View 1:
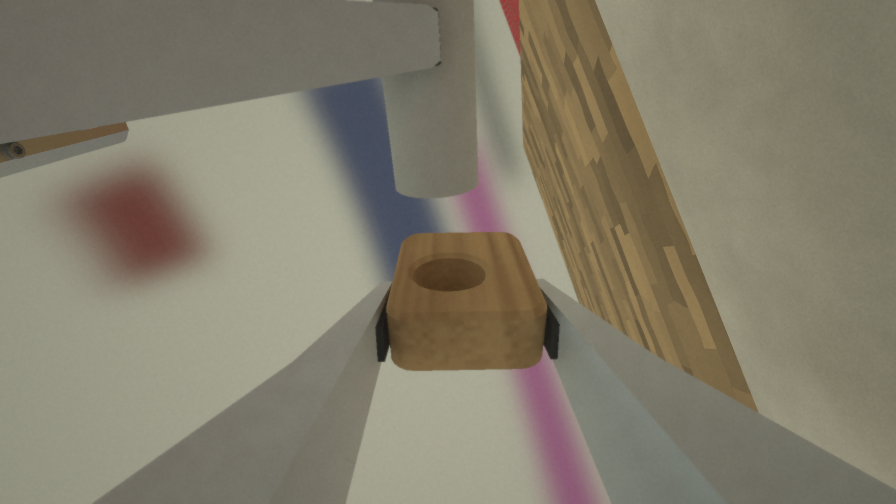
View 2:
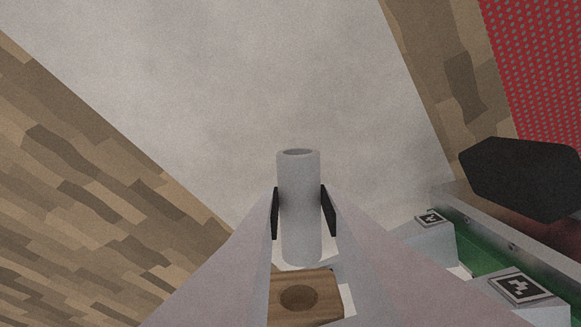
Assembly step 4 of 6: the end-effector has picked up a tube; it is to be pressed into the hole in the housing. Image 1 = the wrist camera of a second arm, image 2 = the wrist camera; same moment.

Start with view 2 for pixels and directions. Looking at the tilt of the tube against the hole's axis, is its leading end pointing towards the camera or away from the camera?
Away
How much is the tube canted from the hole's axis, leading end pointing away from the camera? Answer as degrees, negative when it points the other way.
2
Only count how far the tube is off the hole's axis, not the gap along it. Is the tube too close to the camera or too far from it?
Too close
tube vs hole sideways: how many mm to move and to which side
4 mm, left
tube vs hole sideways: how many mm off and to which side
4 mm, right
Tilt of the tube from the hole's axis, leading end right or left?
Left
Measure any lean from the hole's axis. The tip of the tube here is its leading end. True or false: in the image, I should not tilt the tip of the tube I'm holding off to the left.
True
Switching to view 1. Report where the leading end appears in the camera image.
(437, 184)
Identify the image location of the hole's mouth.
(449, 270)
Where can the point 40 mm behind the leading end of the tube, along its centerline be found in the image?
(424, 11)
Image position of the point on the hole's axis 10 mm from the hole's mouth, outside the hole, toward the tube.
(448, 240)
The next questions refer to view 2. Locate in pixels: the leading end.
(301, 254)
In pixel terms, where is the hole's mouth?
(298, 294)
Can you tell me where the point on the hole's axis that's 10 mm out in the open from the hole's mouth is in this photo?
(297, 280)
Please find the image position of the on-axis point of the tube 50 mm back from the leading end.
(298, 167)
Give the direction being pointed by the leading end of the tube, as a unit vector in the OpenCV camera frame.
[0.05, 0.97, 0.25]
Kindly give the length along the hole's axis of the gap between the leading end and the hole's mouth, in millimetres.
28 mm
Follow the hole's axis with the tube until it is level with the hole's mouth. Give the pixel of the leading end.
(305, 297)
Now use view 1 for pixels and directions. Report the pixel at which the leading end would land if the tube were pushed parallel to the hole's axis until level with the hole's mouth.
(439, 275)
